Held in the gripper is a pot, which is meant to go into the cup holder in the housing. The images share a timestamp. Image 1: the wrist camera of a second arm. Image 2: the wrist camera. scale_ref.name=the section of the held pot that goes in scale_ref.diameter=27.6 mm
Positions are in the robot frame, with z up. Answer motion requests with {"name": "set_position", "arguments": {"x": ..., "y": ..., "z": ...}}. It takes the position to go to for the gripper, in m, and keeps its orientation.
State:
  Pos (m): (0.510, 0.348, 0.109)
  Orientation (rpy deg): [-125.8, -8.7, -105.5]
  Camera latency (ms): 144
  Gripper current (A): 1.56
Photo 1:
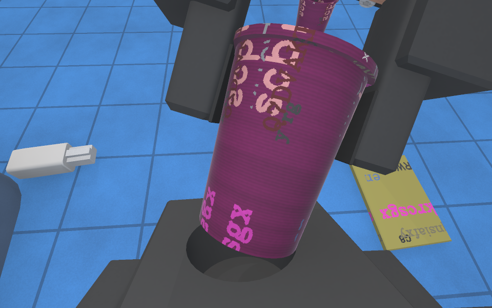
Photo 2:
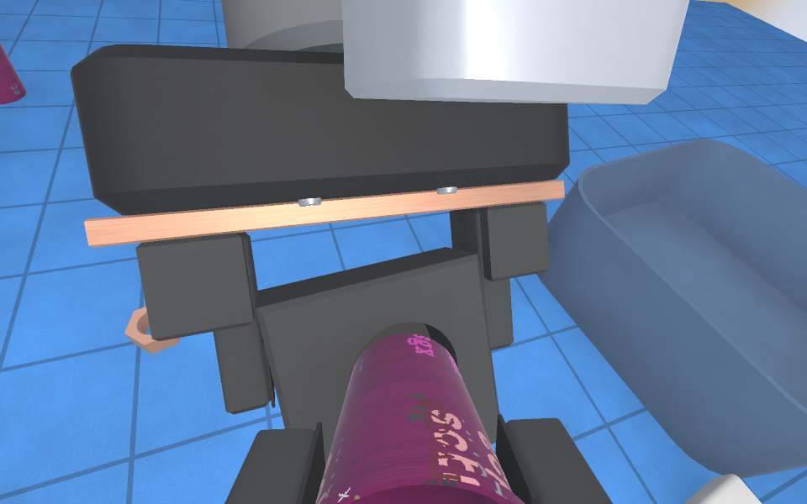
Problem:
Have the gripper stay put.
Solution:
{"name": "set_position", "arguments": {"x": 0.510, "y": 0.348, "z": 0.109}}
